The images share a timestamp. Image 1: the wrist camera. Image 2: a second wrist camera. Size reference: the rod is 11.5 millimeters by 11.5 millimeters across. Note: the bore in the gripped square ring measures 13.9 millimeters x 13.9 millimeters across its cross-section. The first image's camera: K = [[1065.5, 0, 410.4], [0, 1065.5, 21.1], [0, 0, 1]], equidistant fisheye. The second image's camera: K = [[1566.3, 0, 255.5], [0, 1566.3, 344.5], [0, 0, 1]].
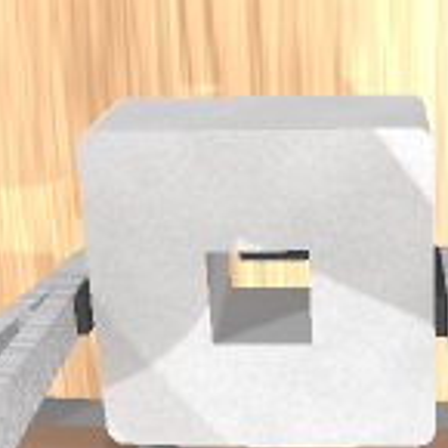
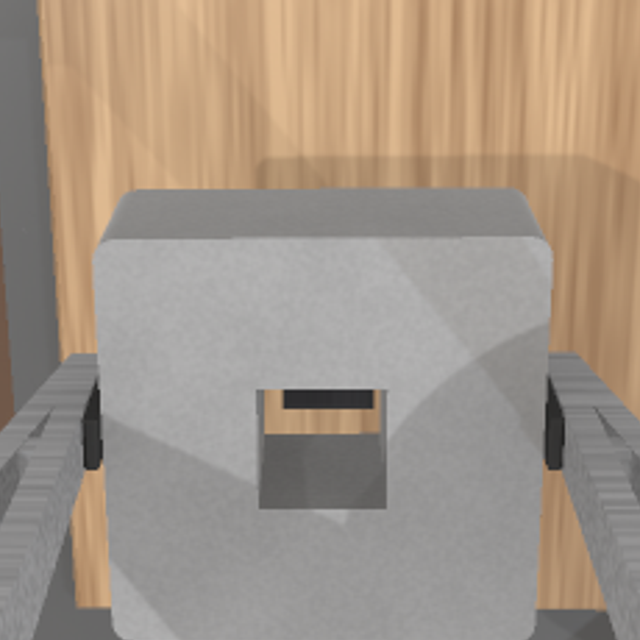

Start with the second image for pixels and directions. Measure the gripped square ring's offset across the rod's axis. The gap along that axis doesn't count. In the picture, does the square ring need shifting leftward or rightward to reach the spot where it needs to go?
It needs shifting rightward.
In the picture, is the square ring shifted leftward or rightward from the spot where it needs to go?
It's shifted leftward.
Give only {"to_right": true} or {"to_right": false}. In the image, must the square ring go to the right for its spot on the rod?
{"to_right": true}
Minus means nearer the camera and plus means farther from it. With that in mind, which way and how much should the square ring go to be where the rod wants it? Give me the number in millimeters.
+0.7 mm
